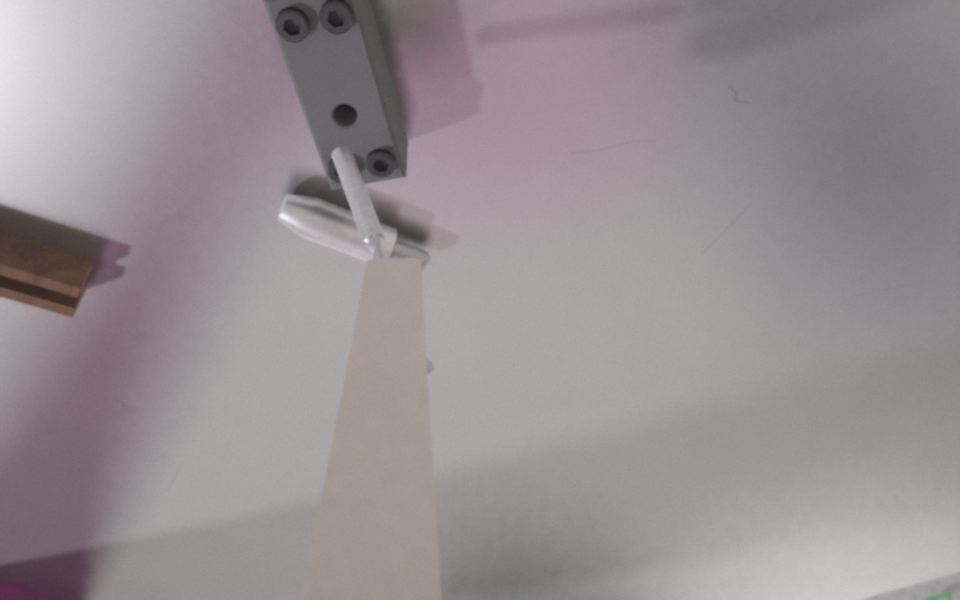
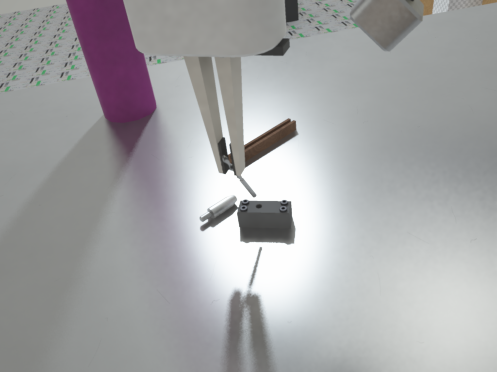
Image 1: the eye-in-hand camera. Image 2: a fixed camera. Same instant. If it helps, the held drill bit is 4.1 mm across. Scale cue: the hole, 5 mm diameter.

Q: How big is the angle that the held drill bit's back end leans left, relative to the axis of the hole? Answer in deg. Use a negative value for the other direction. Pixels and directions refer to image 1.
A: -22
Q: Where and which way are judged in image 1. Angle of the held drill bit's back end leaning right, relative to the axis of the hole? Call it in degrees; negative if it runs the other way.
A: 22
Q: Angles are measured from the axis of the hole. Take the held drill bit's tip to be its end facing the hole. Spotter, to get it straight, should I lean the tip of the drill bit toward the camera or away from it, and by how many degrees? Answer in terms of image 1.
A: Away from the camera, 12°
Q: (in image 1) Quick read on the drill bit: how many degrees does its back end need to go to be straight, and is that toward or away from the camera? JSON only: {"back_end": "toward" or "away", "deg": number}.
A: {"back_end": "toward", "deg": 12}
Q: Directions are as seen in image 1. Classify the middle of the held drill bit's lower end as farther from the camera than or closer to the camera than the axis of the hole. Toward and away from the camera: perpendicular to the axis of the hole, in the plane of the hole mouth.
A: farther
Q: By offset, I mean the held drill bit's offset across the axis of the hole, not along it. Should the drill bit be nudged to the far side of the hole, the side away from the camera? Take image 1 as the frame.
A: No
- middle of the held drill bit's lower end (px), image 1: (341, 152)
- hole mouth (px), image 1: (345, 115)
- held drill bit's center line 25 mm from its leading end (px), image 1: (377, 248)
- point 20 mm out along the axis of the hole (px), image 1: (337, 168)
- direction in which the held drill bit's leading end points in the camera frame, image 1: [-0.35, -0.81, 0.47]
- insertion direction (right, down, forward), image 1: [-0.05, -0.68, 0.73]
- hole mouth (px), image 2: (258, 206)
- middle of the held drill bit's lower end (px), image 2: (254, 196)
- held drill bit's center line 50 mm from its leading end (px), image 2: (224, 158)
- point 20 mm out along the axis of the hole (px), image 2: (256, 187)
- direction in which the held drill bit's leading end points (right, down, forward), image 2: [0.46, 0.57, 0.68]
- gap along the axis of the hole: 10.1 mm
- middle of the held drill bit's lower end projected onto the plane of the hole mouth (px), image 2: (256, 205)
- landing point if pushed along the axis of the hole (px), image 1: (345, 126)
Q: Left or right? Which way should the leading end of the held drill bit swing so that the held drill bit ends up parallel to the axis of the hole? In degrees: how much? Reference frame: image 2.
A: left, 22°
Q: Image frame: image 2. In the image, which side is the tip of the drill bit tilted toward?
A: Right
